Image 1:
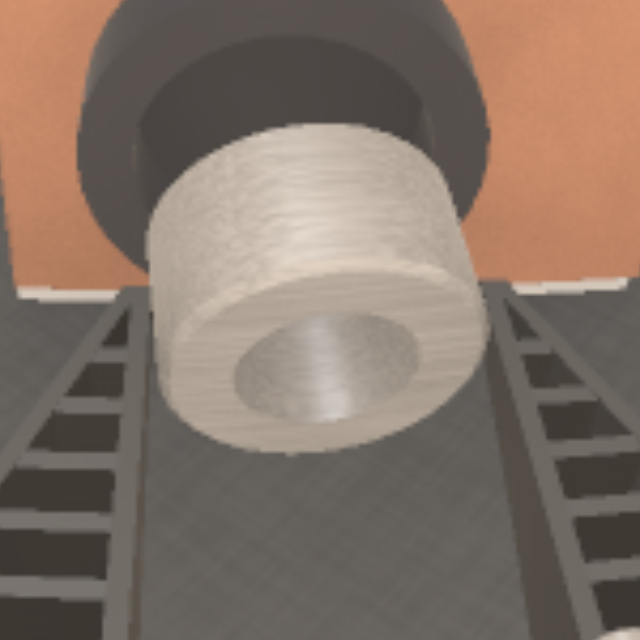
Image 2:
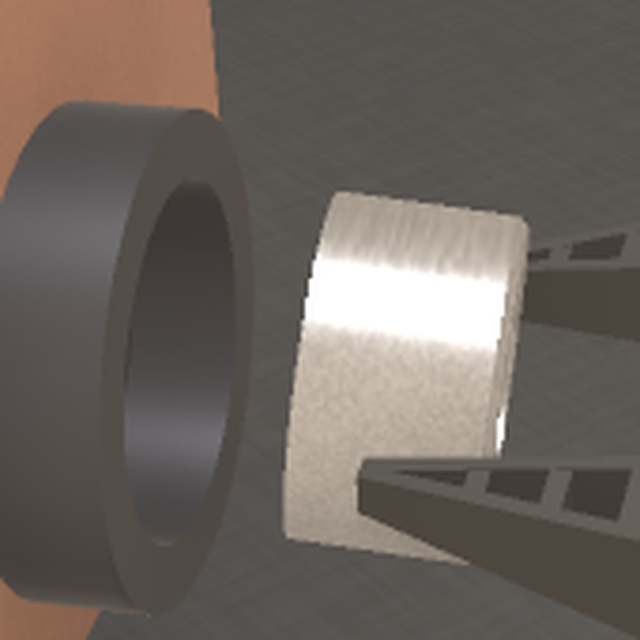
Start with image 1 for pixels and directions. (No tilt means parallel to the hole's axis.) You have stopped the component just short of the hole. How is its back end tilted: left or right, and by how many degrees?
Right, 5°
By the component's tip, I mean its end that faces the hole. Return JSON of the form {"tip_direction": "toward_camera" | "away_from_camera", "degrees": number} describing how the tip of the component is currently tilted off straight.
{"tip_direction": "toward_camera", "degrees": 8}
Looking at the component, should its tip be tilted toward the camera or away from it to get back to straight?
away
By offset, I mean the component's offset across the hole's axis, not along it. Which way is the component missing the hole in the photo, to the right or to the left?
It's missing it to the right.
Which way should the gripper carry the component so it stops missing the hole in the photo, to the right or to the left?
It should carry it to the left.
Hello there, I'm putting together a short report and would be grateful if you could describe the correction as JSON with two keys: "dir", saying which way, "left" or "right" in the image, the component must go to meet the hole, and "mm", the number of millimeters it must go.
{"dir": "left", "mm": 1}
